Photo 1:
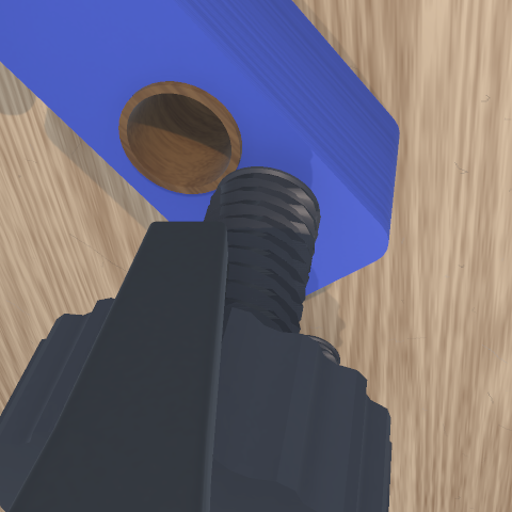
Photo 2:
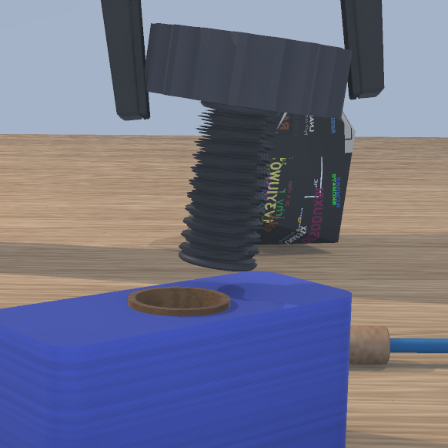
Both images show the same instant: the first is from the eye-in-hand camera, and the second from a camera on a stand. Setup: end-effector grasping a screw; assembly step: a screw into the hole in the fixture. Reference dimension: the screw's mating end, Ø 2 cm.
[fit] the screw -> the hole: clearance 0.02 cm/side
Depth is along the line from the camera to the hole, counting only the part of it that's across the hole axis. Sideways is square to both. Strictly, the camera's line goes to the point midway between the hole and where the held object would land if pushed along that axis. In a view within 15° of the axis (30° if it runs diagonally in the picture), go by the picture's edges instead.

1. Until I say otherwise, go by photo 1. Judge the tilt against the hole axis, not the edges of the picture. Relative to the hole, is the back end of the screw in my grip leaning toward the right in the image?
Yes

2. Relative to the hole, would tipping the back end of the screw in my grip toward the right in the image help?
No

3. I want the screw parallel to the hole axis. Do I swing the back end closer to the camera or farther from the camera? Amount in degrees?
closer, 6 deg

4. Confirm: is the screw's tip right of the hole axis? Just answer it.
yes

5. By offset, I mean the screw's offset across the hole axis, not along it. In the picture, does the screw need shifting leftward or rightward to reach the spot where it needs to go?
It needs shifting leftward.

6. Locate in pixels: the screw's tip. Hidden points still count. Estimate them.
[267, 204]

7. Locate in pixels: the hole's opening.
[178, 142]

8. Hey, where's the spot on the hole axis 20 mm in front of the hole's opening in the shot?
[135, 207]

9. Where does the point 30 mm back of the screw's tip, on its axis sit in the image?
[226, 350]

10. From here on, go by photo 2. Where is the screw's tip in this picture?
[216, 262]

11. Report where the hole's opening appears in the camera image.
[179, 297]

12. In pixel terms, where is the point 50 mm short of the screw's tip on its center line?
[248, 57]

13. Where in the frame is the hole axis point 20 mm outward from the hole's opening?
[180, 211]

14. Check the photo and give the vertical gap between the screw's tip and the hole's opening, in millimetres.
4.9 mm

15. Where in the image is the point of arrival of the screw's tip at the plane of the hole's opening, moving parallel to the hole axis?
[216, 282]

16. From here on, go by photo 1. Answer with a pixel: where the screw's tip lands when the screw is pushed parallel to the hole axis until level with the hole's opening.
[273, 188]
